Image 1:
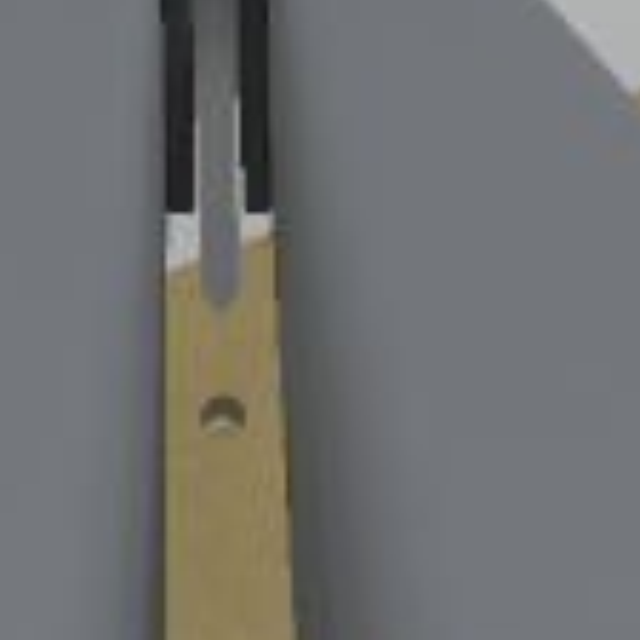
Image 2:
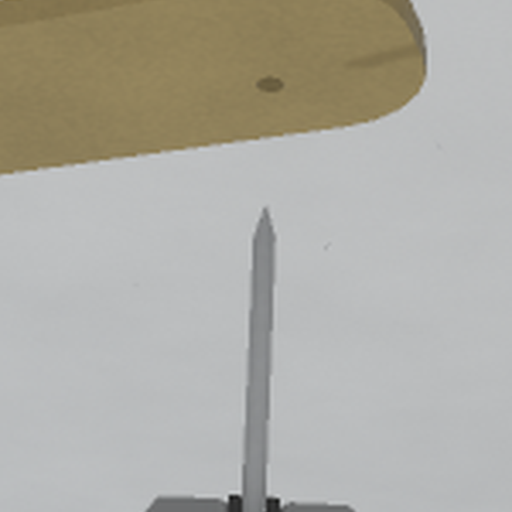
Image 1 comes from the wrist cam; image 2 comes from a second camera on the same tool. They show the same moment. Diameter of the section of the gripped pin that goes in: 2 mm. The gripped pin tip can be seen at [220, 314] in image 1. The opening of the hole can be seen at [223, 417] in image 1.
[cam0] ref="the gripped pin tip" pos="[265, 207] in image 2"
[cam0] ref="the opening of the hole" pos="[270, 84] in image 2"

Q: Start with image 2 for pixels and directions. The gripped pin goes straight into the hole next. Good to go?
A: Yes. It's lined up and straight, so push it straight in.
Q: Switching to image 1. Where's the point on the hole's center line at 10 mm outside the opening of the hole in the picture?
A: [221, 337]
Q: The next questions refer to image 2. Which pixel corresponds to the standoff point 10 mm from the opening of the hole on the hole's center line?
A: [266, 181]
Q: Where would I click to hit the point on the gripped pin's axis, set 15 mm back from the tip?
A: [259, 363]
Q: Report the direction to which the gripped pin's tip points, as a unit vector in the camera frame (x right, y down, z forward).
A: [0.05, -0.93, 0.37]
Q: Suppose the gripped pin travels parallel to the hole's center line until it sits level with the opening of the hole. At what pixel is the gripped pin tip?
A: [270, 84]
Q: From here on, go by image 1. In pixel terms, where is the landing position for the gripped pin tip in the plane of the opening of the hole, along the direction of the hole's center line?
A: [223, 417]
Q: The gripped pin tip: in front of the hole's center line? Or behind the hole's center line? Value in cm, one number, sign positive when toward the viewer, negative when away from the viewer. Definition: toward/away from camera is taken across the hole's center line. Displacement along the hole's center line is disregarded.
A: 0.00
